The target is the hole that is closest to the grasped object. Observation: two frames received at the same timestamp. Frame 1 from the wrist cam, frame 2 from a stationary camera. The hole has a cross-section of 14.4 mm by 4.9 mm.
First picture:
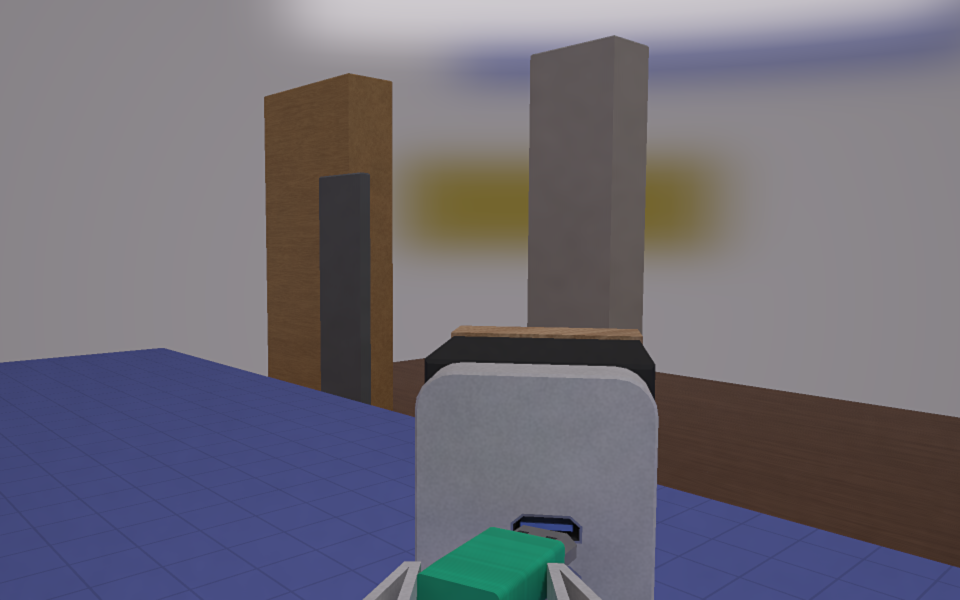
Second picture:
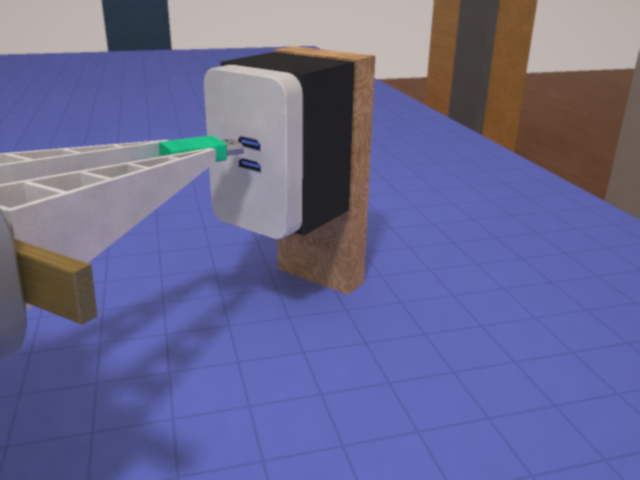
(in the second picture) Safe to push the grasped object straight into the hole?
Not yet. Swing the grasped object's tail end 10 degrees down in the image and 19 degrees closer to the camera, pivoting on its leading end. Shift the grasped object 0.7 mm down in the image. Then guide it straight in.
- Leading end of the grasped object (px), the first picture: [545, 539]
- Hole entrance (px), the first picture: [546, 528]
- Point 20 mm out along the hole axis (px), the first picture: [541, 567]
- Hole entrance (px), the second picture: [248, 143]
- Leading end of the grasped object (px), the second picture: [237, 145]
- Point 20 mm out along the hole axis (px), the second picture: [220, 152]
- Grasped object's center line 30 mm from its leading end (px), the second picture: [177, 153]
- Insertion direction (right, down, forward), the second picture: [0.59, -0.34, 0.74]
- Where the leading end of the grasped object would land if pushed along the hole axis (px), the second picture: [248, 141]
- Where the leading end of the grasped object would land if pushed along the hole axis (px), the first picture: [546, 524]
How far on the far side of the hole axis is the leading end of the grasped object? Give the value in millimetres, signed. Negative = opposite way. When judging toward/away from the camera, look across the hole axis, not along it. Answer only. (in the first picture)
-0.8
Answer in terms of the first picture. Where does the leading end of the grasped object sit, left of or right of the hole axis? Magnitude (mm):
Right, 0.1 mm
